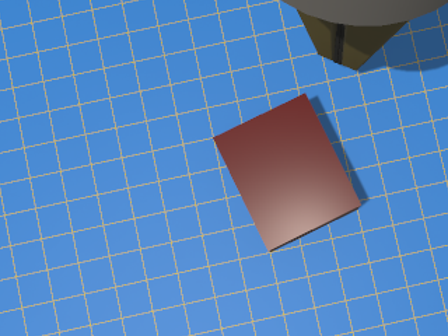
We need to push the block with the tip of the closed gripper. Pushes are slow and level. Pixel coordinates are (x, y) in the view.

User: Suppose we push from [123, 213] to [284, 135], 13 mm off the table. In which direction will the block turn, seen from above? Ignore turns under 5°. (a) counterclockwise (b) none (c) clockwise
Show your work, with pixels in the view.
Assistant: In the view, it goes mostly right.
The center of mass is at [287, 175].
The push's line passes above the center of mass.
Pushing right, above the center of mass, turns it clockwise.
Answer: c
